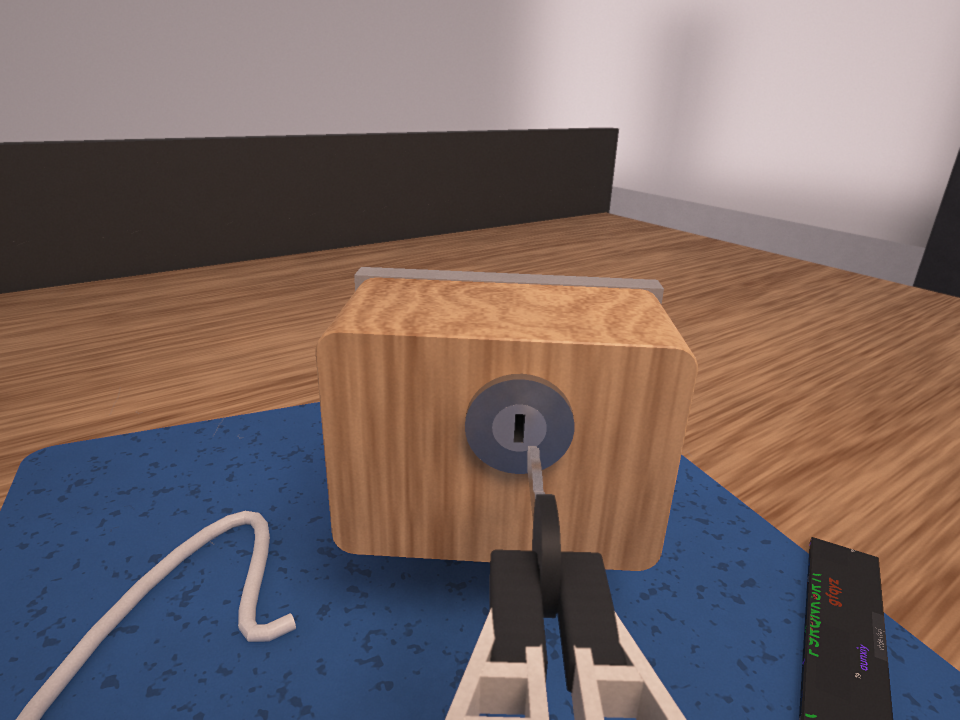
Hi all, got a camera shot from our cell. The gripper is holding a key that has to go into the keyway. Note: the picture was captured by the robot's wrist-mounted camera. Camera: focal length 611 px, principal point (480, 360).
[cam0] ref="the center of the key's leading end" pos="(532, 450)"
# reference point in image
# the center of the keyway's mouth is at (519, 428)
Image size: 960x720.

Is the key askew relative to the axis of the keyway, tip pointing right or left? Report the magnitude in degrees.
2.1° left

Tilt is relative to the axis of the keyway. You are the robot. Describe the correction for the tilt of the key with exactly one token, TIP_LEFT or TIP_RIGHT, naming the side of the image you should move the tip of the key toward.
TIP_RIGHT

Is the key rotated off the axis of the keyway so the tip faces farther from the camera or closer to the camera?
Farther

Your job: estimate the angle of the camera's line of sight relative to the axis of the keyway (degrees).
31.0

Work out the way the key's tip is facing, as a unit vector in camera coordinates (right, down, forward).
[0.02, -0.34, 0.94]

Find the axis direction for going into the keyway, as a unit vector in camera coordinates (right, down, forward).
[0.05, -0.42, 0.91]

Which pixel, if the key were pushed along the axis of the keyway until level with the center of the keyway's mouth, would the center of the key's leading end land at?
(531, 431)

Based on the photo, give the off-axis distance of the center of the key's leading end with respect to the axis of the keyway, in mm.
3.3
